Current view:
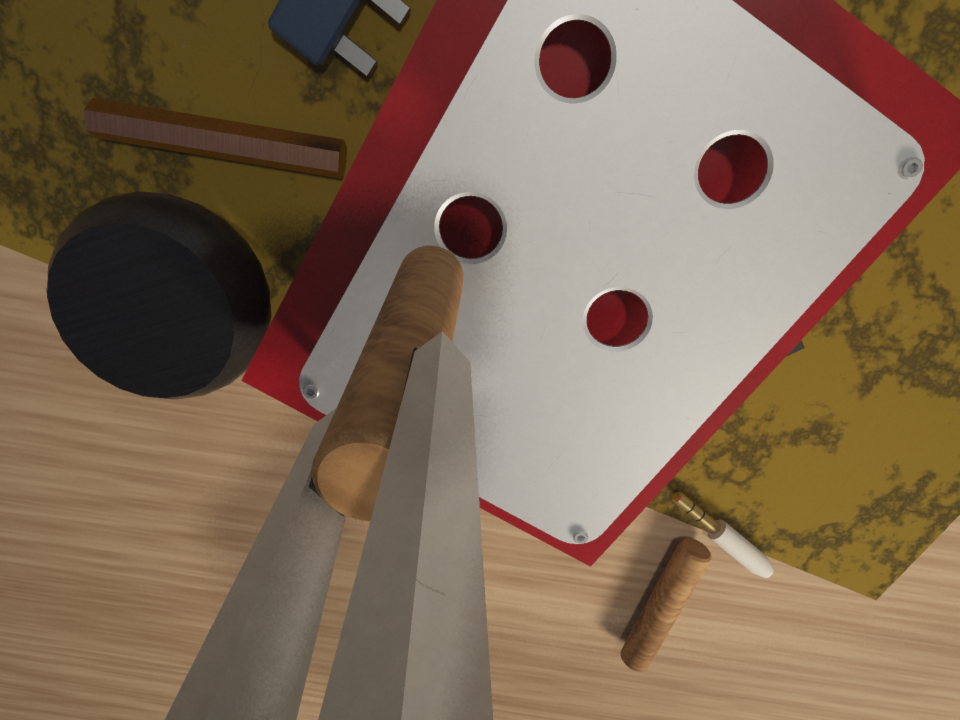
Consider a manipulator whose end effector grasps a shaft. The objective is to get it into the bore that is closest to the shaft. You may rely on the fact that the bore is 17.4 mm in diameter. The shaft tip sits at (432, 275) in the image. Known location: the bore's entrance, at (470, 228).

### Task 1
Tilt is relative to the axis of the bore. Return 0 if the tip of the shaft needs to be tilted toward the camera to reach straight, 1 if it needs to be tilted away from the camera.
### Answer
1

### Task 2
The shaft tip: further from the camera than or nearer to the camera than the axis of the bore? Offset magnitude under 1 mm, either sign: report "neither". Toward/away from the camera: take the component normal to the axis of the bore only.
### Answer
further

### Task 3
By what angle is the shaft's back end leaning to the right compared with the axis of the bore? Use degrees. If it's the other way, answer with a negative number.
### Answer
1
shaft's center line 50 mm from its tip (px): (402, 368)
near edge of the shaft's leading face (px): (440, 250)
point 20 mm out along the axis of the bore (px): (464, 249)

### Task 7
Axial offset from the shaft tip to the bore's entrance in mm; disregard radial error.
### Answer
Hard to tell when looking along the axis: probably 0 to 18 mm. A side view would settle it.
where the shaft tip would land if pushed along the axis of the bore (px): (437, 261)
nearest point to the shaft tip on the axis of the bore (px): (467, 241)
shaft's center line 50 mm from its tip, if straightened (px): (400, 357)
